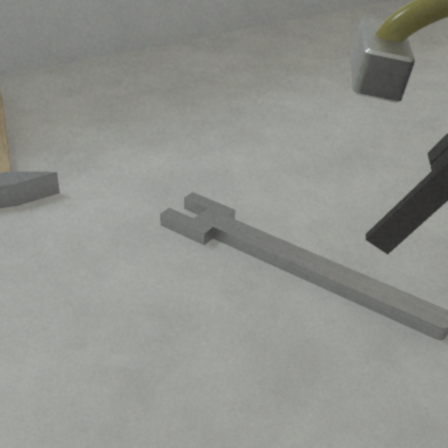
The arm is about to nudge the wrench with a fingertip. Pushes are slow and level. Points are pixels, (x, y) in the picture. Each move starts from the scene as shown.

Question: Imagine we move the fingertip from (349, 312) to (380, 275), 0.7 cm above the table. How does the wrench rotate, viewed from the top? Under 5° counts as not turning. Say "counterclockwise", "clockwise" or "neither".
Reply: counterclockwise

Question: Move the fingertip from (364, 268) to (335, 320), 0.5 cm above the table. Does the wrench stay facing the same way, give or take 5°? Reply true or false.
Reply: false

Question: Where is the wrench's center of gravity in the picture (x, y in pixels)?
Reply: (285, 255)

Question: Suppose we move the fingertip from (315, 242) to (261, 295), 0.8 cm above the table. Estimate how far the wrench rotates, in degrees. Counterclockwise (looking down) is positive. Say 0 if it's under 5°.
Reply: -30

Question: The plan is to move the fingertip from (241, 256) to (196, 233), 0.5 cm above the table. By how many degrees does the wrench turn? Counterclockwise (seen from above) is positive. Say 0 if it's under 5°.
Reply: 0
